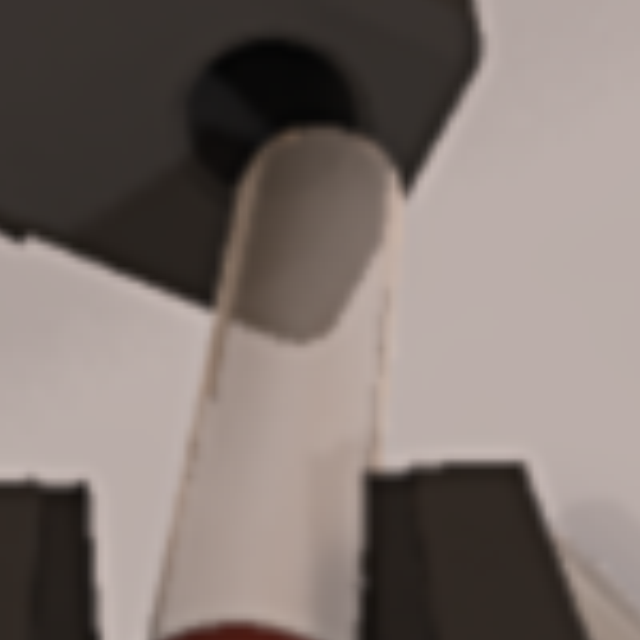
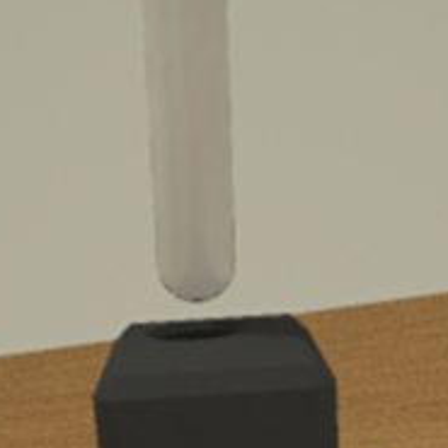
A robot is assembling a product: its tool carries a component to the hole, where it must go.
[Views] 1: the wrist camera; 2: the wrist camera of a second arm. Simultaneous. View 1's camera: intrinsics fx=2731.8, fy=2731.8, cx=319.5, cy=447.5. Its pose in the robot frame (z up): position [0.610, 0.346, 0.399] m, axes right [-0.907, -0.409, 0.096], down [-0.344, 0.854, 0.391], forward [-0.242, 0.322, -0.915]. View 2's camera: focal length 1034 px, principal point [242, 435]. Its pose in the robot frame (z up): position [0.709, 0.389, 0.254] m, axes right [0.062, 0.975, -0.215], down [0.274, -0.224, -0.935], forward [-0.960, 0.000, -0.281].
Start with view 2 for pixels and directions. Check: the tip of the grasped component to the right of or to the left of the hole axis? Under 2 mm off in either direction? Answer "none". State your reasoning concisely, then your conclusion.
Tip at [197, 300], hole at [196, 330]
Gap along the axis ≈ 3.2 mm
Pushed straight in, it lands at [199, 324]
Its miss has a component of 3.2 px to the right
Scale that way ≈ 7.71 px/mm
Offset = 3.2 / 7.71 = 0.4 mm
Answer: none
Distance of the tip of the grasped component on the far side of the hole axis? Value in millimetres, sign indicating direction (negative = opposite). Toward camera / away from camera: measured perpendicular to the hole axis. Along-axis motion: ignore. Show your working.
View 2: tip at [197, 300], hole at [196, 330]
View 1: tip at [326, 176], hole at [271, 125]
Let g be the gap along the axis, d the offset away from view 2's camera, and s the offset to the right in view 2
s ≈ 0.4 mm
In view 2 it looks 3.9 mm out along the axis: 0.98 g + 0.18 d = 3.9
In view 1 it looks 3.4 mm across the axis (right is positive): 0.9 d - 0.44 s = 3.4
Solving: g = 3.2 mm, d = 4.0 mm
Answer: 4.0
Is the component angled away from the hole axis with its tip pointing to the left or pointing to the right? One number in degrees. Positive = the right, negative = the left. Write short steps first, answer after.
Tip at [197, 300]
30 mm back along its center line: [186, 58]
If it were straight, that would be at [180, 58]
The difference has a component of 6.1 px to the right
At about 8.24 px/mm, that's 6.1 / 8.24 = 0.7 mm
Its rear end leans asin(0.7 / 30) = 1° that way, so its tip points to the left
Answer: -1
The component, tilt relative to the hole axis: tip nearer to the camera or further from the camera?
further
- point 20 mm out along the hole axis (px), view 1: [274, 271]
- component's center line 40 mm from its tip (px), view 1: [277, 509]
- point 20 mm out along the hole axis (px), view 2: [185, 170]
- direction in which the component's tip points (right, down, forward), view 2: [0.03, 0.93, 0.36]
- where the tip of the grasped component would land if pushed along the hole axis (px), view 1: [324, 154]
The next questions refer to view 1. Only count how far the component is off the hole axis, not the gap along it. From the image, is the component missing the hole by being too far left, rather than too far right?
No
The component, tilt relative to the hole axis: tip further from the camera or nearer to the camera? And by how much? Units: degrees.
further, 1°
